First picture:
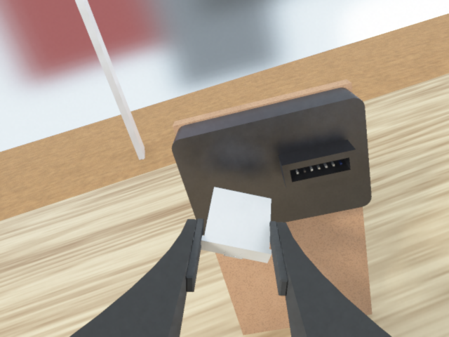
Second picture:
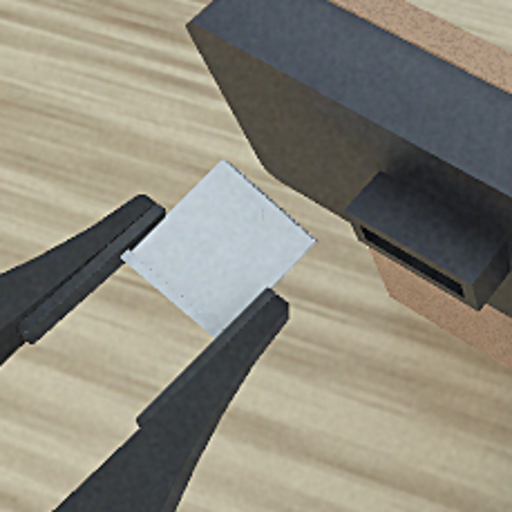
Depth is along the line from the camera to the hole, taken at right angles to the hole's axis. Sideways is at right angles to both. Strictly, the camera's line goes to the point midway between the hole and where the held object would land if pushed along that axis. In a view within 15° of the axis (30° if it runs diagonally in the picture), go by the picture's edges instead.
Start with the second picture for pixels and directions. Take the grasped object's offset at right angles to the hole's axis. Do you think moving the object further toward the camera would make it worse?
No
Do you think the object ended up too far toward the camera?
No
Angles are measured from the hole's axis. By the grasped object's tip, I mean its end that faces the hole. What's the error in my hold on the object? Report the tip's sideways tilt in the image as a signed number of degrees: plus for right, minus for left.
2°
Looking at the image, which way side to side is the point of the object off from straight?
Right
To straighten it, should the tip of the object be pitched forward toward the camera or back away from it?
The tip should be pitched back away from the camera.
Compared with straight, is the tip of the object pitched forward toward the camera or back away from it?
The tip is pitched forward toward the camera.
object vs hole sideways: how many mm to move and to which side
27.7 mm, right
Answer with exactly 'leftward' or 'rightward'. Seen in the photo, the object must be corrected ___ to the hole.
rightward
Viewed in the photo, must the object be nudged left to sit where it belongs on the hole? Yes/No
No
